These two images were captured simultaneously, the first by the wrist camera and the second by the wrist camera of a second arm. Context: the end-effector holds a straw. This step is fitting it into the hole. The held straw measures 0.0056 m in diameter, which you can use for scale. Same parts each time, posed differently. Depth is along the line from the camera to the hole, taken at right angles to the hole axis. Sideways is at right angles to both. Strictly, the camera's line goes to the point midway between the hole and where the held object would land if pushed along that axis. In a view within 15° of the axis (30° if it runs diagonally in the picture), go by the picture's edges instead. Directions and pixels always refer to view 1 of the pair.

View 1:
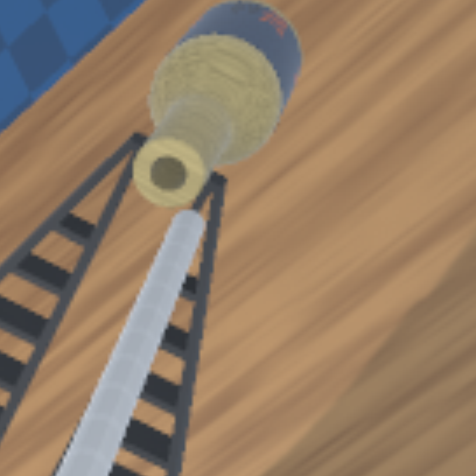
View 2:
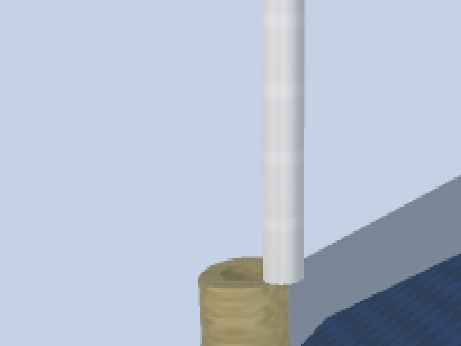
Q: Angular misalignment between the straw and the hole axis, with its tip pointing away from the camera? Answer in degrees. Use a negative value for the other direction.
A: 2
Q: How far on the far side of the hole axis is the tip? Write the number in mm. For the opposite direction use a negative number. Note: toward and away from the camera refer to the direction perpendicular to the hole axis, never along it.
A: 6
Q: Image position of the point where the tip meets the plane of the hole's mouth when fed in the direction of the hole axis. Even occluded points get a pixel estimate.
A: (190, 221)

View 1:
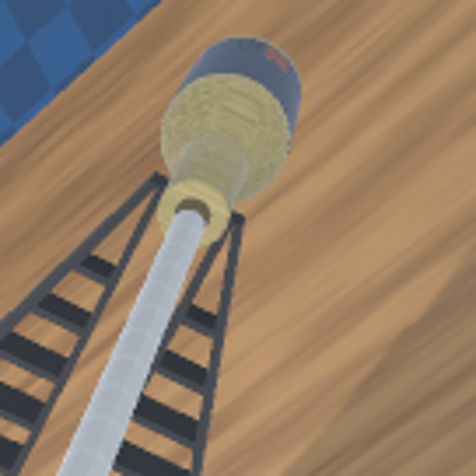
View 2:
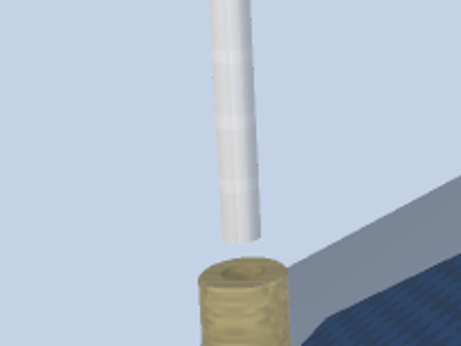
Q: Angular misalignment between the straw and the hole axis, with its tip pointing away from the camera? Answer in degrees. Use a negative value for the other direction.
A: 0
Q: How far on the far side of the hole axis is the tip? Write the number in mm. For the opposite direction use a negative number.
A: 0
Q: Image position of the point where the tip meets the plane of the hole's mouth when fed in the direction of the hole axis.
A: (192, 214)

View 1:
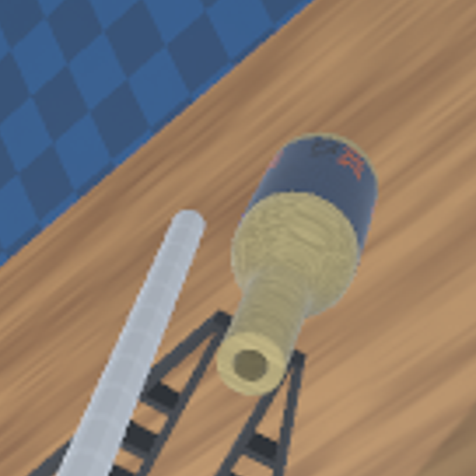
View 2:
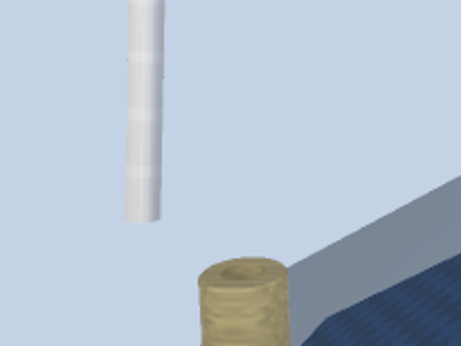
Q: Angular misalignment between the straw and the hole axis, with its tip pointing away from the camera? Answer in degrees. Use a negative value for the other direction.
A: 5
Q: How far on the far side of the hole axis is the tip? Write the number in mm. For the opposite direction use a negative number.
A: -21
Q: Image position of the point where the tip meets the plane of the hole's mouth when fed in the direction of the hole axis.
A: (190, 222)
